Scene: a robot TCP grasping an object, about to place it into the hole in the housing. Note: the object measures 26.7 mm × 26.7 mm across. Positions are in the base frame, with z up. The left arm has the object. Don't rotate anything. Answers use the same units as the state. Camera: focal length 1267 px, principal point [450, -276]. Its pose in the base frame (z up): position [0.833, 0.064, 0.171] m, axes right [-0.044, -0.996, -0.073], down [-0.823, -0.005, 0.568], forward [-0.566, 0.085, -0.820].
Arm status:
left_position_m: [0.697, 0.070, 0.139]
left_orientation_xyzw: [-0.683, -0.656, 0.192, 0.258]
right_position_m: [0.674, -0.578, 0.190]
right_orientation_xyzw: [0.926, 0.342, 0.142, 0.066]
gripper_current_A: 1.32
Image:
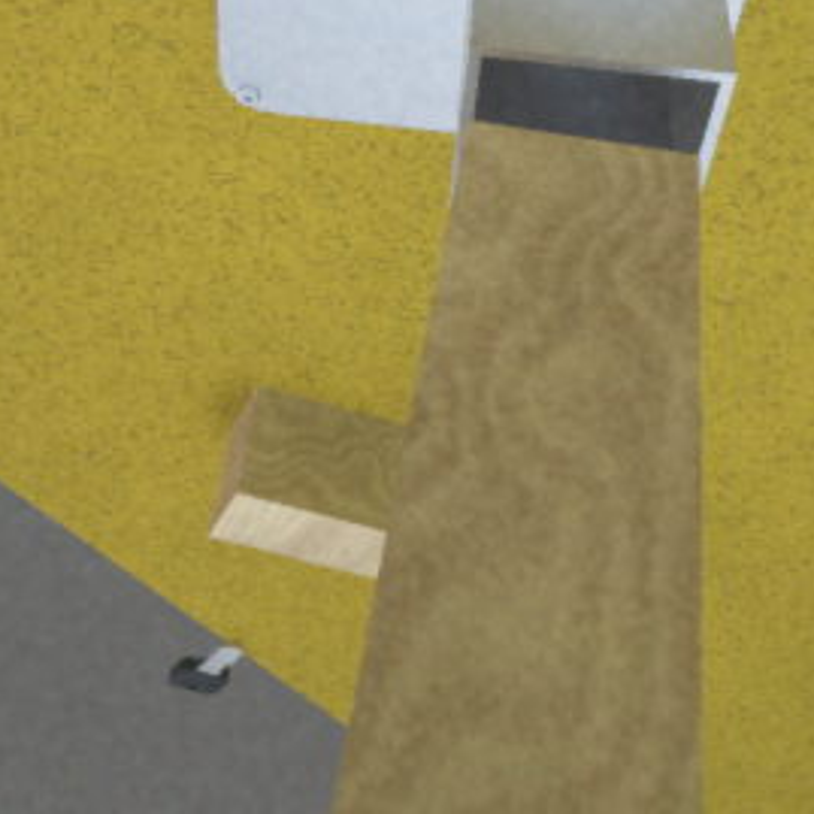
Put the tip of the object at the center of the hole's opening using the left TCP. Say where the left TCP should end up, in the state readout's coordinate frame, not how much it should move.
[0.701, 0.069, 0.132]
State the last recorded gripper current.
1.32 A
